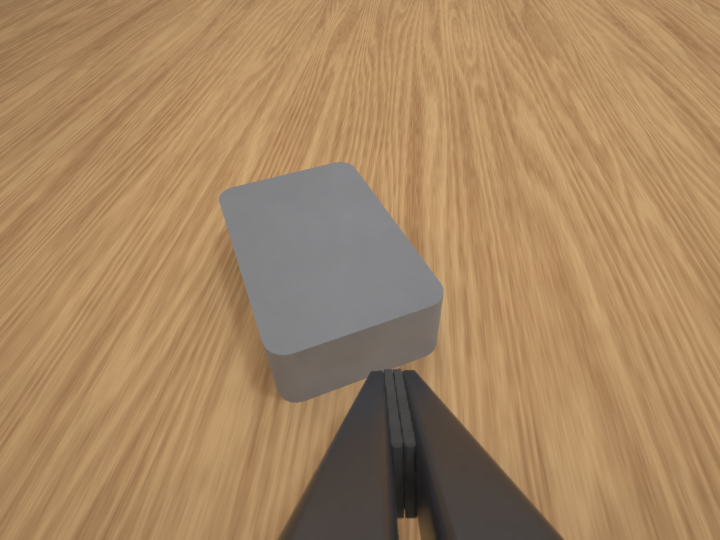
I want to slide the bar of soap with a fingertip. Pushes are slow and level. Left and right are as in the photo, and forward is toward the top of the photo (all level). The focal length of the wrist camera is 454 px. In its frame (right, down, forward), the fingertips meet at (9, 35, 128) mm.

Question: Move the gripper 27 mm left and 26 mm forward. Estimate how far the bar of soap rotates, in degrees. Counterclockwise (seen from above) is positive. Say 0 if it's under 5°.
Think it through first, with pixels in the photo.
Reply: The push goes from (393, 395) to (306, 325).
In the photo, it goes mostly left.
The center of mass is at (321, 263). Projected to the push's height, it's at (319, 250).
The push's line passes below the center of mass.
Pushing left, below the center of mass, turns it clockwise.
Answer: -12
